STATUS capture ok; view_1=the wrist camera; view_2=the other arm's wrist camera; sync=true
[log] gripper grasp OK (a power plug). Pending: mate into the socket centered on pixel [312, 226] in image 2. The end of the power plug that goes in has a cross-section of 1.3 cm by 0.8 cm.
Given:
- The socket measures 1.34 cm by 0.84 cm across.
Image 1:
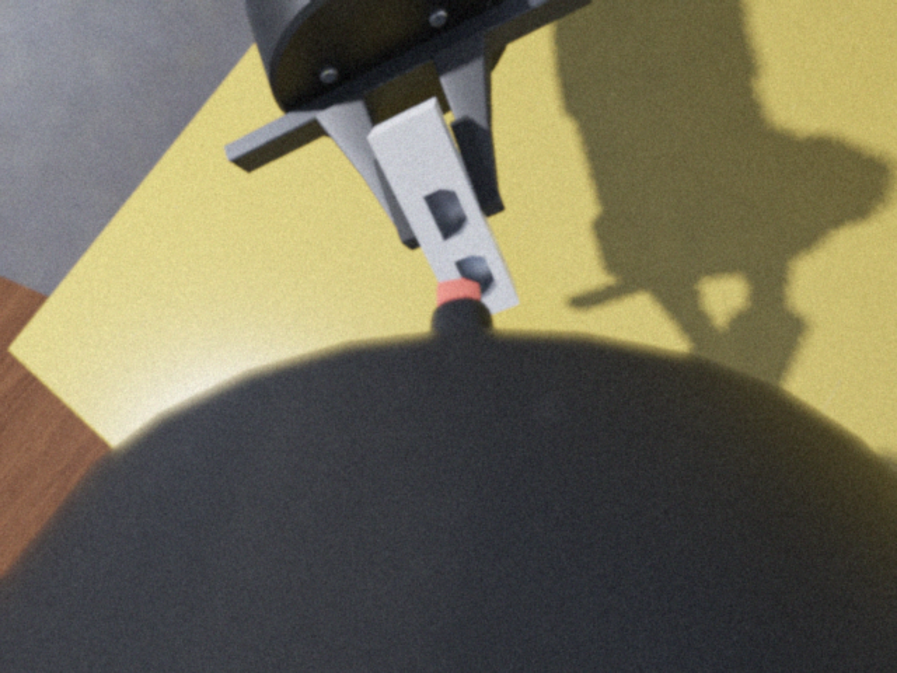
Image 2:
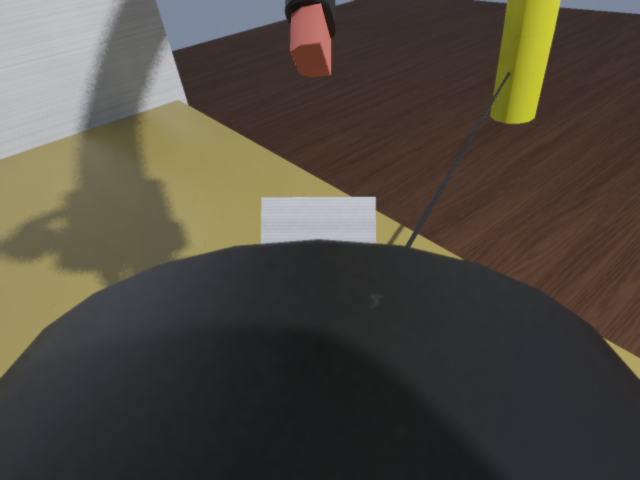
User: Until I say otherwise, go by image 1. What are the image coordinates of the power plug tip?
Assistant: (463,306)

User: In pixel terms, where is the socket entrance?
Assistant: (447,213)

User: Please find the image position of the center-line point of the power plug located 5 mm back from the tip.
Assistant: (463,318)

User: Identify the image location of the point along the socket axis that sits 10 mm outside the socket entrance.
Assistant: (447,225)

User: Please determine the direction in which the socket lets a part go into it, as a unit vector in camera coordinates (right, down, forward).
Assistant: [0.01, -0.50, 0.87]

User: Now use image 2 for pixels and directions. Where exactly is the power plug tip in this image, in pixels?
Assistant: (310,62)

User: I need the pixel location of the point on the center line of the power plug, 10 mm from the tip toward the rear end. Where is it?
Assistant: (310,27)

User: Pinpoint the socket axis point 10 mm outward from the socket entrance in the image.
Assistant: (312,182)

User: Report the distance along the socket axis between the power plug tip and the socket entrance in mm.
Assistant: 43.2 mm

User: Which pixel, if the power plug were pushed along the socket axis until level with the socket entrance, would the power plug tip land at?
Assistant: (310,232)

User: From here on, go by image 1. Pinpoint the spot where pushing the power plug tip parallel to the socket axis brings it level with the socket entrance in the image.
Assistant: (460,236)

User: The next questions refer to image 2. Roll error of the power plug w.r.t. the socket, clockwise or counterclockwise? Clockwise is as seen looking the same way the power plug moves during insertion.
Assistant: Clockwise

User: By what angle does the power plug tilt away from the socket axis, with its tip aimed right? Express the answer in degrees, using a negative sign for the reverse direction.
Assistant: -1

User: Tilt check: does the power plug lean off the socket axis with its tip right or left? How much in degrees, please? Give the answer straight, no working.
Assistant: 1° left

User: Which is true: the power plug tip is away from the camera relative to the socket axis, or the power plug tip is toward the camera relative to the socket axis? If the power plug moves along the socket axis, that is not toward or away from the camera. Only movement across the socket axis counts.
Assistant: Away

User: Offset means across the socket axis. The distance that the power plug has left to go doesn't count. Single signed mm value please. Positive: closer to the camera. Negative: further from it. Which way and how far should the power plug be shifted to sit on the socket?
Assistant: 7.1

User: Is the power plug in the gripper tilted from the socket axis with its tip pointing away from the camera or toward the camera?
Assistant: Toward

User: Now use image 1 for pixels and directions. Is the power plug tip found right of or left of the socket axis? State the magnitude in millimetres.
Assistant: 3.4 mm right

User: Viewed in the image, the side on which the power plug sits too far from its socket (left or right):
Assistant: Right

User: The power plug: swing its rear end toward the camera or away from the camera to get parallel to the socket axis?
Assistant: Toward
